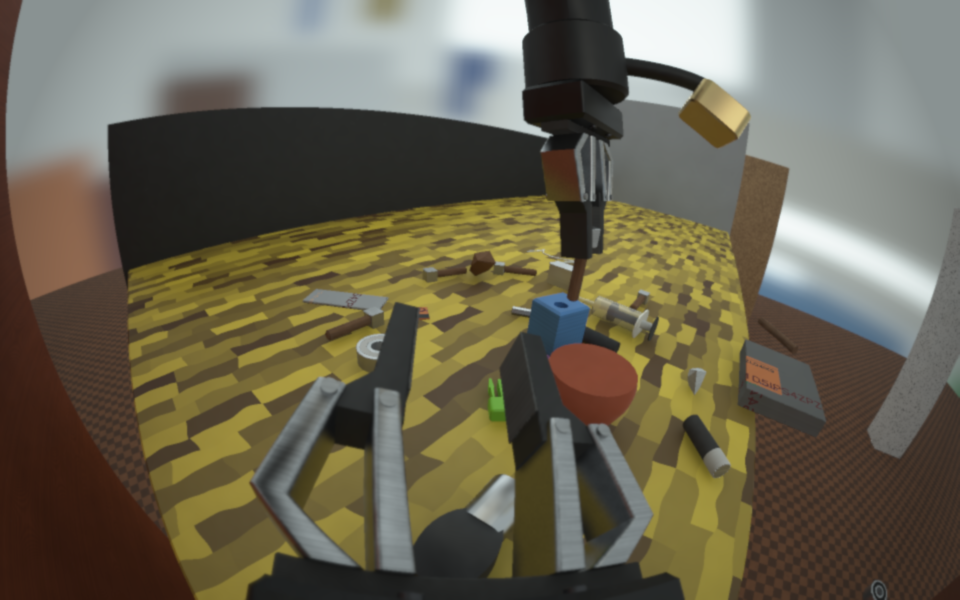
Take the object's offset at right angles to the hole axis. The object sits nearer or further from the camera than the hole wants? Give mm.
Nearer, 5.8 mm.
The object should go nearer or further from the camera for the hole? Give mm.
Further, 5.8 mm.
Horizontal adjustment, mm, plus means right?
-7.7 mm
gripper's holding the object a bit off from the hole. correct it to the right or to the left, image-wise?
to the left
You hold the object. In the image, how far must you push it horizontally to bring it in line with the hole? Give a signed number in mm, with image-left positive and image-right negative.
+7.7 mm
